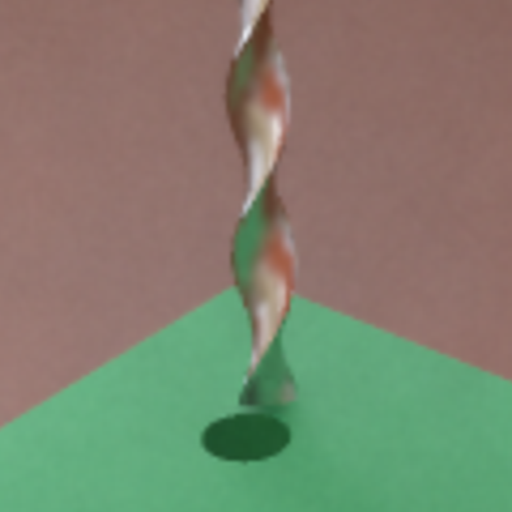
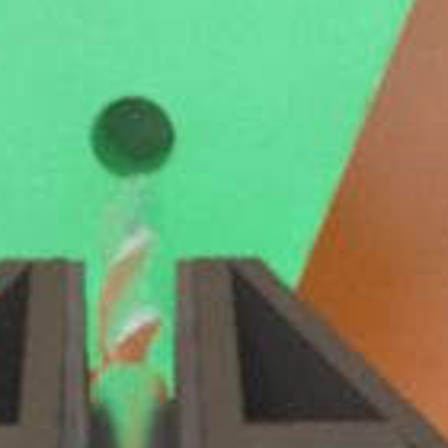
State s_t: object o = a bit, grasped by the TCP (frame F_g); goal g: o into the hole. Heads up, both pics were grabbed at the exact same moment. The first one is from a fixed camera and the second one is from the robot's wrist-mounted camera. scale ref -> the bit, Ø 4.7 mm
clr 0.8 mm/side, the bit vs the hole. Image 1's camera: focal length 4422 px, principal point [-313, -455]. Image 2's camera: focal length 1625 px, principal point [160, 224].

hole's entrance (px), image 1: [246, 437]
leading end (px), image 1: [268, 400]
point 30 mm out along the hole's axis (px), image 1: [213, 62]
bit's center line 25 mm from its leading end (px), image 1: [256, 59]
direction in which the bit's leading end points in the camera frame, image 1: [0.05, 1.00, 0.09]
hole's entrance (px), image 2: [132, 138]
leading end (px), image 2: [129, 195]
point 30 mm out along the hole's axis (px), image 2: [103, 189]
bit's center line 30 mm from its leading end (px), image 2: [131, 394]
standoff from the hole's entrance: 1 mm
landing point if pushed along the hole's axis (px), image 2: [130, 194]
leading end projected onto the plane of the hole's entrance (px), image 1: [269, 407]
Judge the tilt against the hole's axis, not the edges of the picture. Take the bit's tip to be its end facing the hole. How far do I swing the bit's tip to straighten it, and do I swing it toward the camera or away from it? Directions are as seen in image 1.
15.3°, away from the camera
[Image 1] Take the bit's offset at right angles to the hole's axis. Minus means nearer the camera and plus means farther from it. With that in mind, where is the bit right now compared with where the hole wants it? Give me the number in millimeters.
+4 mm
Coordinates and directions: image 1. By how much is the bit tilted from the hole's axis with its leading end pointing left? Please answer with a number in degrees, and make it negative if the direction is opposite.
2.8
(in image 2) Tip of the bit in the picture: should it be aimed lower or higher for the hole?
lower
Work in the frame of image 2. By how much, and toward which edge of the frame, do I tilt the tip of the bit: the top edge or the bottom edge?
15.2° toward the bottom edge
